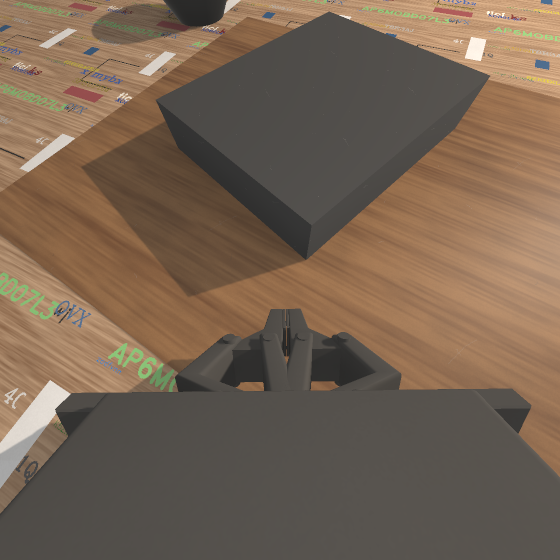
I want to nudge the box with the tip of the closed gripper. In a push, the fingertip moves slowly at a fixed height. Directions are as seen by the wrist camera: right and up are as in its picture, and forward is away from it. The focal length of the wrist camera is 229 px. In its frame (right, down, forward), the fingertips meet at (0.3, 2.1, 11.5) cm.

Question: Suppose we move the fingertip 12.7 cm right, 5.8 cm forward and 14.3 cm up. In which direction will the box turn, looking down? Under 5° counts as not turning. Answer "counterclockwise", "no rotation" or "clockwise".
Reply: no rotation

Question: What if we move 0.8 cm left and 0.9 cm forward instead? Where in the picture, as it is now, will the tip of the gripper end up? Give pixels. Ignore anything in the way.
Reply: (271, 319)

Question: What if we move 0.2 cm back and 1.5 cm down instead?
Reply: (286, 353)

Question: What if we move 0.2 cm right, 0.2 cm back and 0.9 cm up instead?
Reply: (289, 305)
